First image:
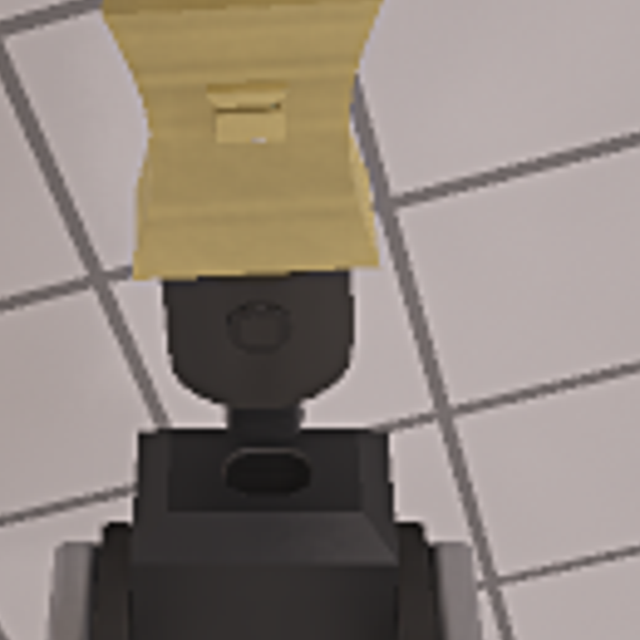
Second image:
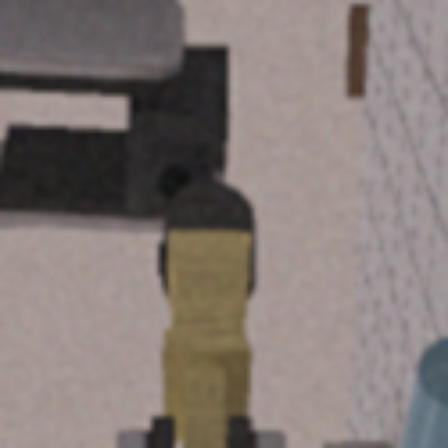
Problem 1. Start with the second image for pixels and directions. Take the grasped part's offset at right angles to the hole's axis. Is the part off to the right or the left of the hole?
It's off to the right.

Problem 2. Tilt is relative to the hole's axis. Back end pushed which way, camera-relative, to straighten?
Away from the camera.

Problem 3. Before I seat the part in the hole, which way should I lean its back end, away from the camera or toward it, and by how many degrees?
Away from the camera, by 2.6 degrees.

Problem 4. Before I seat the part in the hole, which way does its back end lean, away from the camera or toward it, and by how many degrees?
Toward the camera, by 2.6 degrees.
